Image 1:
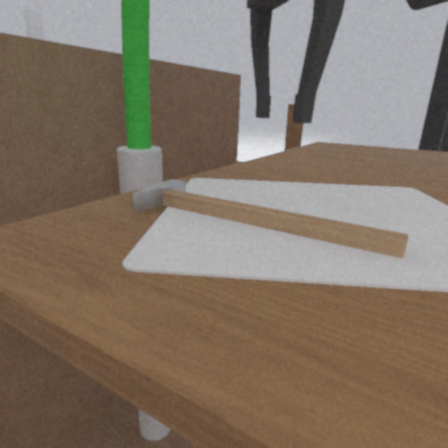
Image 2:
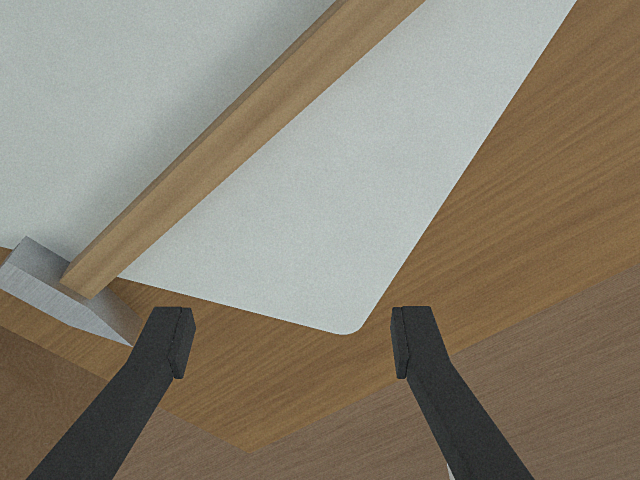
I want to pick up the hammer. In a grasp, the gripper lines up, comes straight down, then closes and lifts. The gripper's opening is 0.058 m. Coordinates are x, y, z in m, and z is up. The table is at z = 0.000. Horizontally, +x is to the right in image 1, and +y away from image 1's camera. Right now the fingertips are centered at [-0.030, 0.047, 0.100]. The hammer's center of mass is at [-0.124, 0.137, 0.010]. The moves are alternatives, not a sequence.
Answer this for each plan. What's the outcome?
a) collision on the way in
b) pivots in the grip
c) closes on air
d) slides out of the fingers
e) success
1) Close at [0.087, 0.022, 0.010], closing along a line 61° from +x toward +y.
c
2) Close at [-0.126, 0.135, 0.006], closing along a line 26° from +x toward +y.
a
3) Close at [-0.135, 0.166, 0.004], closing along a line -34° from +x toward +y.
e
